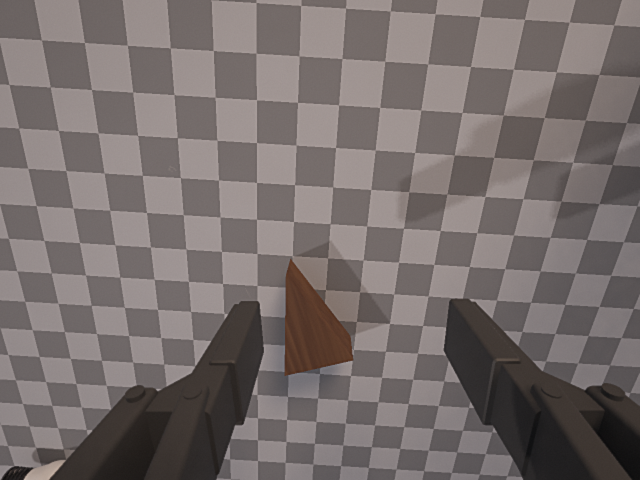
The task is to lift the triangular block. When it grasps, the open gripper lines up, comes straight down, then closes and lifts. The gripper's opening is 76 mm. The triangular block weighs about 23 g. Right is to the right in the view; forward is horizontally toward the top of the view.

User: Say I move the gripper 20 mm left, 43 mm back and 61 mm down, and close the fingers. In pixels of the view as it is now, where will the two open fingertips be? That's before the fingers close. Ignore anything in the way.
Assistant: (252, 330) and (371, 329)

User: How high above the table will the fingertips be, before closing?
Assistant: 16 mm

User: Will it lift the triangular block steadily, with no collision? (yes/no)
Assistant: yes

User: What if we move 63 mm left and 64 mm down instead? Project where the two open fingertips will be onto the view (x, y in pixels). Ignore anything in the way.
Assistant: (178, 265) and (303, 264)

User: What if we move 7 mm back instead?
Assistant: (263, 342) and (443, 340)
